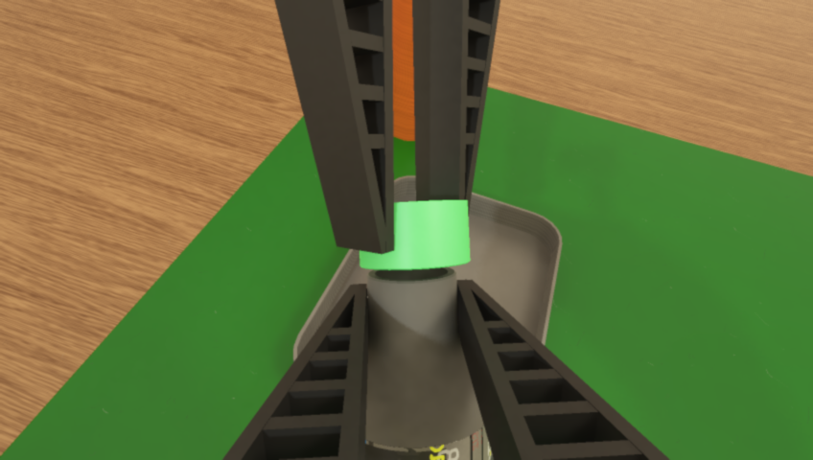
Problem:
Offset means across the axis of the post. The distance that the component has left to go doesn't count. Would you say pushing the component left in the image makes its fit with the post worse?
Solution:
No

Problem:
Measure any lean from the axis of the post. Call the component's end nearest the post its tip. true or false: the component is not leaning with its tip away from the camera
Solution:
true

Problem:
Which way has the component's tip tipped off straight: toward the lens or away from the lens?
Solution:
Toward the lens, by 4.8°.

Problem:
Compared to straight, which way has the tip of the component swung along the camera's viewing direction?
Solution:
Toward the camera

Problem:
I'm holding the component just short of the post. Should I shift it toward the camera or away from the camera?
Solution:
I should shift it away from the camera.
